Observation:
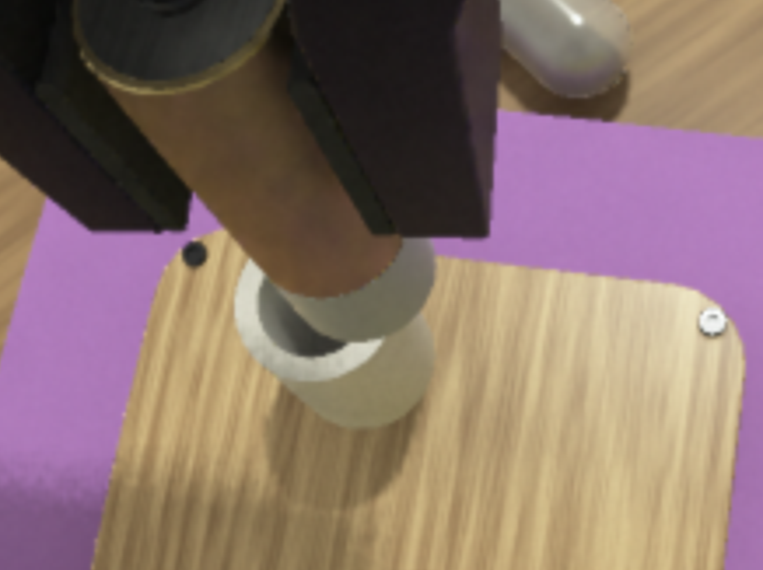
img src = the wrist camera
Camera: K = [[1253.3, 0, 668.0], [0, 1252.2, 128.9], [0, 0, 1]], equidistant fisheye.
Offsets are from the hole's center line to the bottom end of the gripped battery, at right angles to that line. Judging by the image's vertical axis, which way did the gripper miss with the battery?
Down
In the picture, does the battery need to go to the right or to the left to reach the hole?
It needs to go to the left.
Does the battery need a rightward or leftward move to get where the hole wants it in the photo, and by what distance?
Leftward, 16 mm
